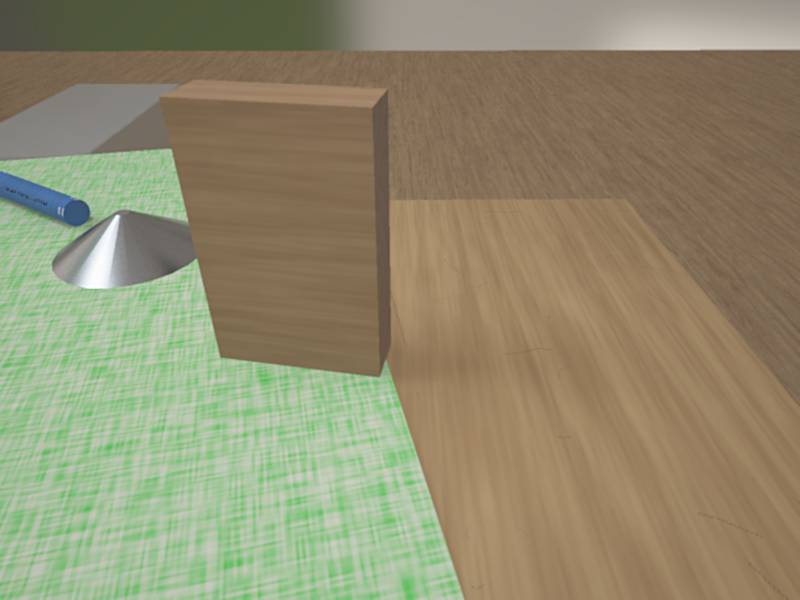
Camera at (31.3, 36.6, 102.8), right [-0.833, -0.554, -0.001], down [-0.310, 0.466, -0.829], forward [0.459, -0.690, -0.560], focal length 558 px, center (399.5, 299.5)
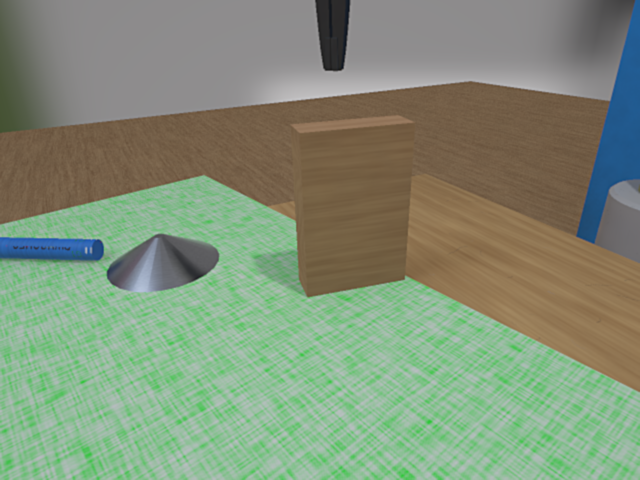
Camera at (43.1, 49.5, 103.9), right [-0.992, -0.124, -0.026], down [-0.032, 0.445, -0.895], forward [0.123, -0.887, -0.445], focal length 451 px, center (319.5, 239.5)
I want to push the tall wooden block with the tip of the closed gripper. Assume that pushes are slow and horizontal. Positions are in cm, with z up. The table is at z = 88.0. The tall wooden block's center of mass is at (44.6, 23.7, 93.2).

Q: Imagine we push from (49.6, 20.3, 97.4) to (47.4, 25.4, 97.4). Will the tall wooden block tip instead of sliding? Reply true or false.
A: true
